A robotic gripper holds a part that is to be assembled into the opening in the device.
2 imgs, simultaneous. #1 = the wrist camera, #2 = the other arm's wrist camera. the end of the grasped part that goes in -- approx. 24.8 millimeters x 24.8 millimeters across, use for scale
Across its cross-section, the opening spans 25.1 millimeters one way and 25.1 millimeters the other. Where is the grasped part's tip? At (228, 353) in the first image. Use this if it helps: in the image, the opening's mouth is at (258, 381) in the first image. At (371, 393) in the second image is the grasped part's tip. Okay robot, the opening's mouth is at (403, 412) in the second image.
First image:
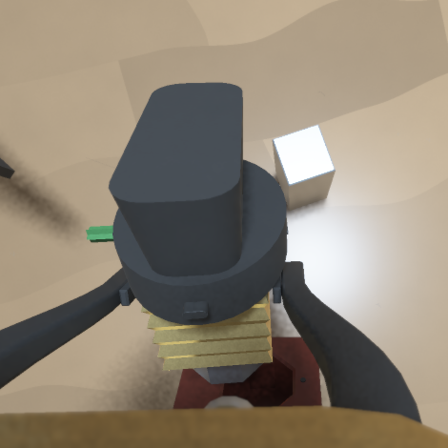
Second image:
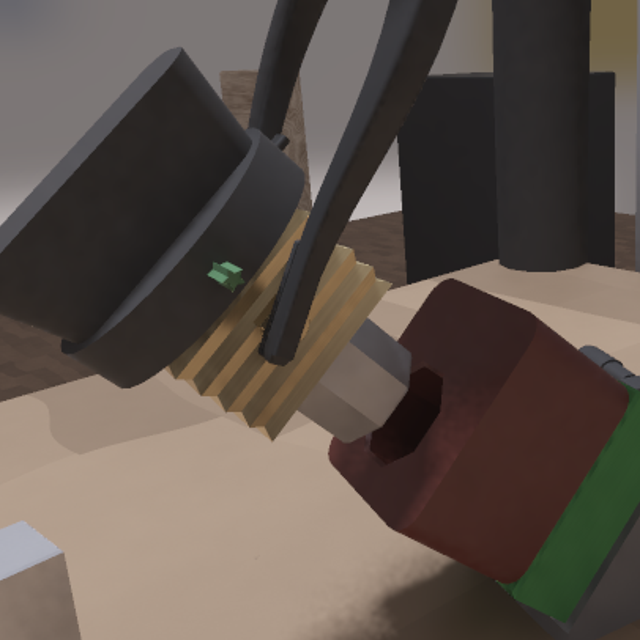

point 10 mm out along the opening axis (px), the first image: (256, 362)
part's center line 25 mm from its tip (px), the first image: (219, 302)
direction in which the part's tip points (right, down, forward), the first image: [-0.01, 0.75, 0.67]
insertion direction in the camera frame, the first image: [-0.01, 0.80, 0.60]
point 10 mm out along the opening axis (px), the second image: (373, 394)
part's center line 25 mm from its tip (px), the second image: (291, 333)
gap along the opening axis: 16 mm
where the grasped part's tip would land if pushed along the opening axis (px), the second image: (420, 423)
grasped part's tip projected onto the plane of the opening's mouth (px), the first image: (233, 383)
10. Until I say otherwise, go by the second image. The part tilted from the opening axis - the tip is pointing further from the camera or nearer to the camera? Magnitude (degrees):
0.6° further
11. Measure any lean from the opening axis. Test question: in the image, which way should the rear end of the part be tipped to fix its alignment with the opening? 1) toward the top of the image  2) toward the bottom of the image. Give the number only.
2
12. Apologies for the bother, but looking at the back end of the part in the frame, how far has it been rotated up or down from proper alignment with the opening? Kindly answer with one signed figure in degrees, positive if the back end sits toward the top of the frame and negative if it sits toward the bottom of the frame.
+5.1°
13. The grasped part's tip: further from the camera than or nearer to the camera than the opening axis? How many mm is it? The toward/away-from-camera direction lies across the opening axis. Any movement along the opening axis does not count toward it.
9 mm nearer
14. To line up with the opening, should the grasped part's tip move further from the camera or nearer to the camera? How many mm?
9 mm further
